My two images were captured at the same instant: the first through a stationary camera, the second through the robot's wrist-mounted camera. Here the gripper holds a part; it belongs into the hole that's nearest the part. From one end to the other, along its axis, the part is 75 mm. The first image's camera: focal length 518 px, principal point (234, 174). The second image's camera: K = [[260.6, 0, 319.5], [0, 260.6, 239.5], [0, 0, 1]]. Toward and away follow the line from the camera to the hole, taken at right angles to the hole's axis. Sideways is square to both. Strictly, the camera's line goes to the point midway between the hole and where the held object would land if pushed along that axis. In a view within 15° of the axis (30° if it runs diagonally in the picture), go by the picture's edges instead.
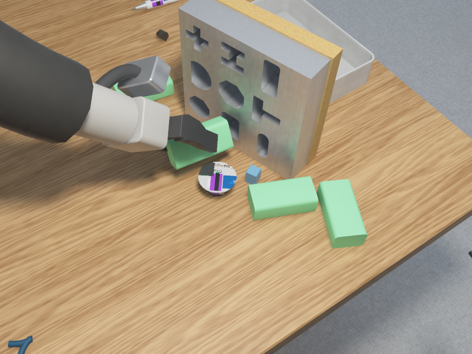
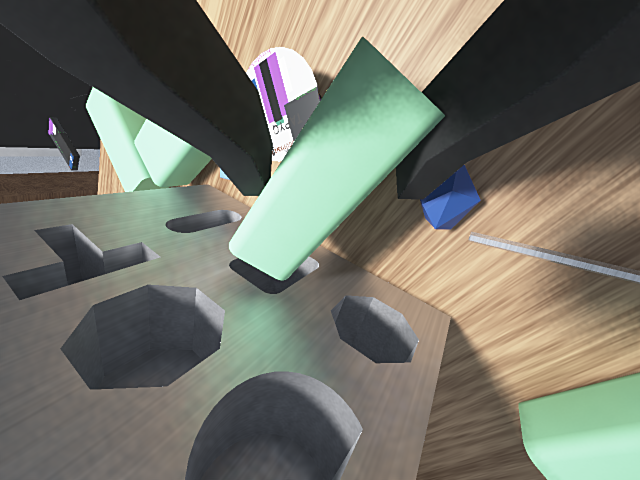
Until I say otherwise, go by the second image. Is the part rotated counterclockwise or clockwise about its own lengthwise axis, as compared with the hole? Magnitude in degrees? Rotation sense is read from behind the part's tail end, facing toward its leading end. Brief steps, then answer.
Across its leading end, its midline runs from (242, 221) to (295, 253)
Matched to the hole, that would run from (251, 215) to (288, 262)
So it's rolled about 31° counterclockwise
Answer: Counterclockwise, 31°
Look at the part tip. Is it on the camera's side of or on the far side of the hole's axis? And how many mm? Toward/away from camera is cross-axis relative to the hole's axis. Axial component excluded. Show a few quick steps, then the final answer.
The second image: leading end at (269, 238), hole at (277, 264)
The first image: leading end at (226, 131), hole at (230, 126)
Let g be the gap along the axis, d the offset away from the second image's camera, and s the offset to the right in the second image
s ≈ -5.8 mm
In the second image it looks 10.1 mm out along the axis: 0.84 g + 0.55 d + 0.02 s = 10.1
In the first image it looks 2.0 mm across the axis (down is positive): 0.89 d - 0.45 s = 2.0
Solving: g = 12.6 mm, d = -0.7 mm
Answer: Camera's side, 0.7 mm
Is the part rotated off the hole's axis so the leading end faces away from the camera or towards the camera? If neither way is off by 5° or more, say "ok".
Away
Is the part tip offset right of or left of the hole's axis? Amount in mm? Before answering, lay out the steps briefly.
Leading end at (269, 238), hole at (277, 264)
Gap along the axis ≈ 12.7 mm
Pushed straight in, it lands at (264, 262)
Its miss has a component of 12.8 px left
Scale that way ≈ 2.23 px/mm
Offset = 12.8 / 2.23 = 5.7 mm
Answer: Left, 5.7 mm
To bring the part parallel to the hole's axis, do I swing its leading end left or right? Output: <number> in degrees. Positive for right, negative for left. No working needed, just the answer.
20
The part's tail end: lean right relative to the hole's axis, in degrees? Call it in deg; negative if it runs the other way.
20
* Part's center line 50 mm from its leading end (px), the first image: (189, 146)
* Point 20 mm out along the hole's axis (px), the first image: (219, 135)
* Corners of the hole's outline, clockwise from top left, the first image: (221, 110), (239, 121), (238, 141), (221, 130)
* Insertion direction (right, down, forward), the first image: [0.62, -0.63, 0.48]
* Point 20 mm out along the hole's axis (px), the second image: (286, 225)
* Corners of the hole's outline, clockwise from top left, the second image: (223, 263), (281, 240), (323, 264), (272, 297)
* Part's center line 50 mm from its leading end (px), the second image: (342, 144)
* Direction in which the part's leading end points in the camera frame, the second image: [-0.58, 0.61, 0.55]
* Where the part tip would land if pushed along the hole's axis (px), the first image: (233, 125)
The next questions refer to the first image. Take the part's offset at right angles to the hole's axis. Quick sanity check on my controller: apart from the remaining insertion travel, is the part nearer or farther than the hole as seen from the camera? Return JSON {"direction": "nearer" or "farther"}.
{"direction": "nearer"}
